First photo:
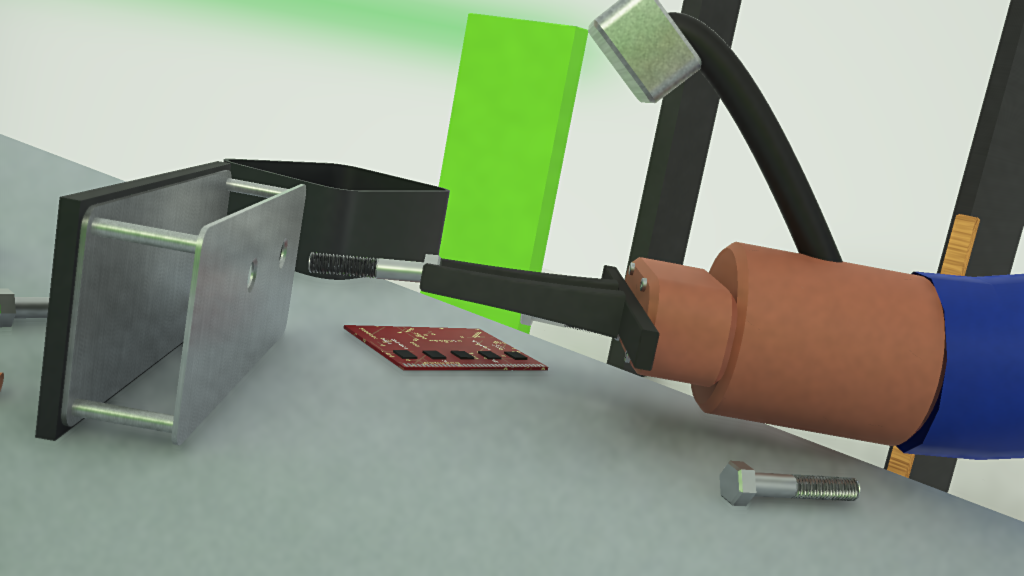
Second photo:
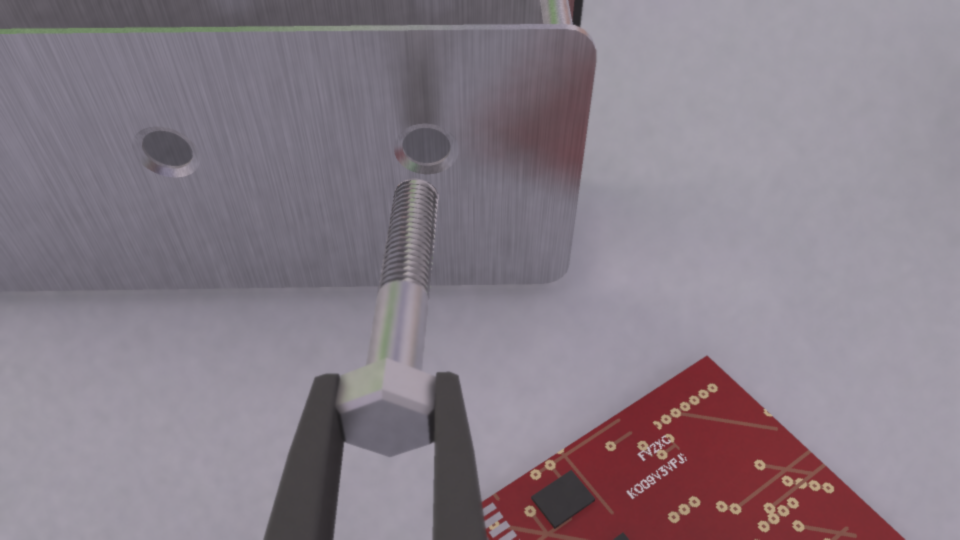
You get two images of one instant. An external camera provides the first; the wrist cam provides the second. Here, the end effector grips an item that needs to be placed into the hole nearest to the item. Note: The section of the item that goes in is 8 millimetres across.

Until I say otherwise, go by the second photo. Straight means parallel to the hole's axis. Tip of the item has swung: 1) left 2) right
2
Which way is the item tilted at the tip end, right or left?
Right
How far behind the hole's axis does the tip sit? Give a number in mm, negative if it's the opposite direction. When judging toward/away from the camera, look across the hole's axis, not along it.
1
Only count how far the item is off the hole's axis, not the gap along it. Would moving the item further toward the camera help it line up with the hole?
Yes
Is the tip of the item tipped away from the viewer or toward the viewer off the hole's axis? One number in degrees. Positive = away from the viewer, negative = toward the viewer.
5
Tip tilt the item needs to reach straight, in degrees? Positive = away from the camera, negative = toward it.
-5°
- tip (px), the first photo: [310, 262]
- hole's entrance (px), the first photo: [283, 253]
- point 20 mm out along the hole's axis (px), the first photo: [335, 262]
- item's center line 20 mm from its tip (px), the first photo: [363, 267]
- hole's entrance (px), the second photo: [426, 149]
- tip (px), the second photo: [416, 195]
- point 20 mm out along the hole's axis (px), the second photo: [423, 227]
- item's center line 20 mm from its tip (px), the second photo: [406, 273]
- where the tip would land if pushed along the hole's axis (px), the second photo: [418, 155]
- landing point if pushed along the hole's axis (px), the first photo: [282, 257]
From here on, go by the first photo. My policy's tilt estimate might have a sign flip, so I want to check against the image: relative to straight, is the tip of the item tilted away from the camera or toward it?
The tip is tilted away from the camera.
